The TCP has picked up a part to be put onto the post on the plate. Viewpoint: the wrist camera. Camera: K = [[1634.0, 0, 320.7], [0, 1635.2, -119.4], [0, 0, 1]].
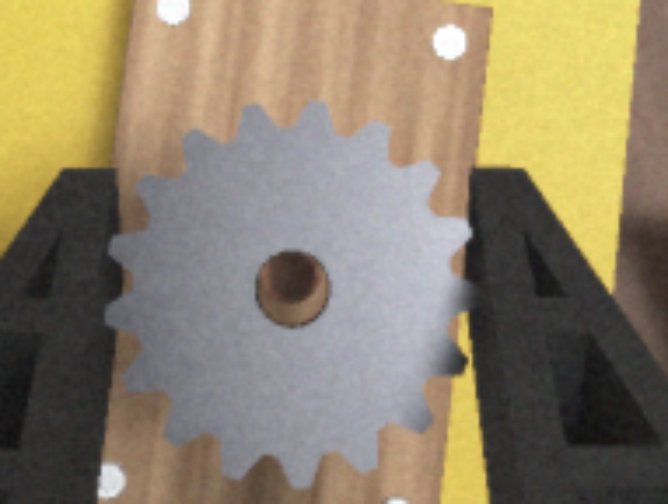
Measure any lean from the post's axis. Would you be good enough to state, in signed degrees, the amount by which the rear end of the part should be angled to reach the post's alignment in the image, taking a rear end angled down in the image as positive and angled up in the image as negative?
+5°

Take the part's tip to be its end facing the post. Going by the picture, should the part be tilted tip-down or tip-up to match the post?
tip-up

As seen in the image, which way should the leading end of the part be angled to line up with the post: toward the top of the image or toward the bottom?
top
